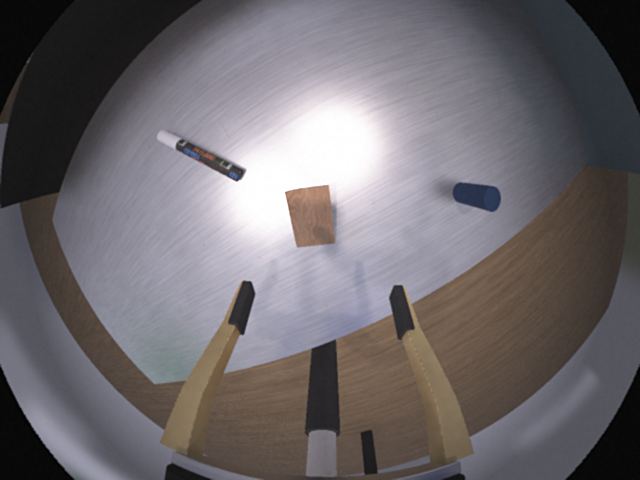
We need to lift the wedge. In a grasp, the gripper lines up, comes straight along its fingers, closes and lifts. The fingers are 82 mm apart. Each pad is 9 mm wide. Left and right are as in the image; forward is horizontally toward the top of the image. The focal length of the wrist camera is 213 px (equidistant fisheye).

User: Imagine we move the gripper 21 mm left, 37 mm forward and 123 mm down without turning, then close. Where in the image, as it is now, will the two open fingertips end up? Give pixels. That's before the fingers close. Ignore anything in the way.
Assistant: [268, 201] and [342, 202]

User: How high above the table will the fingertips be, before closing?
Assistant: 10 mm

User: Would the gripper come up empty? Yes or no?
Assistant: No

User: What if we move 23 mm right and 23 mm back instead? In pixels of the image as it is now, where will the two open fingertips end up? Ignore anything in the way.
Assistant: [294, 320] and [417, 319]

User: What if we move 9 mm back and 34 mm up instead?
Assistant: [237, 336] and [404, 340]
